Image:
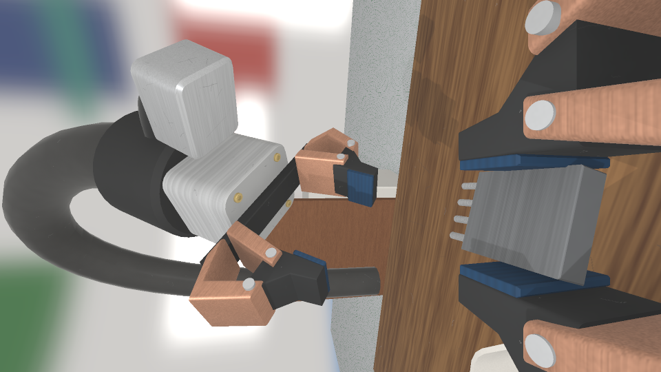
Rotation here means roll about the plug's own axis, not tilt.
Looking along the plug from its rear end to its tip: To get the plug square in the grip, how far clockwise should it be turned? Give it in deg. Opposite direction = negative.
-16
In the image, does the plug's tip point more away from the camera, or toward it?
away
